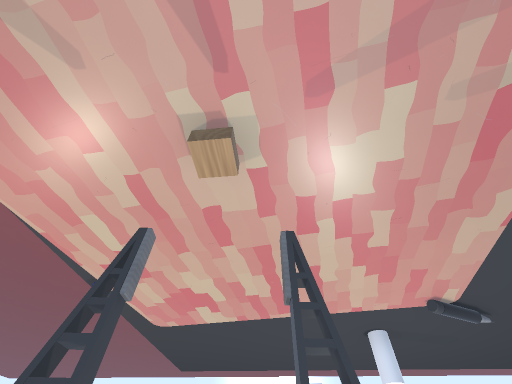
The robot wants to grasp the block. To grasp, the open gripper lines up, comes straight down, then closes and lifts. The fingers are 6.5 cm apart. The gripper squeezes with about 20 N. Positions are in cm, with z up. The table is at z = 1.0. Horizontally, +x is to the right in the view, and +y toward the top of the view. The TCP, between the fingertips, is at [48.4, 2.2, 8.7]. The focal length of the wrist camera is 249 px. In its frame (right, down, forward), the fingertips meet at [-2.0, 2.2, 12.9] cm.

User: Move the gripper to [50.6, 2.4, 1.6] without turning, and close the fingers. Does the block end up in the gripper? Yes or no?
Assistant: No

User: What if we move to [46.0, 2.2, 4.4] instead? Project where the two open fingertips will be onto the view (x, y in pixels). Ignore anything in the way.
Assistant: [138, 180] and [238, 182]

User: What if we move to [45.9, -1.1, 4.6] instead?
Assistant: [149, 217] and [239, 219]
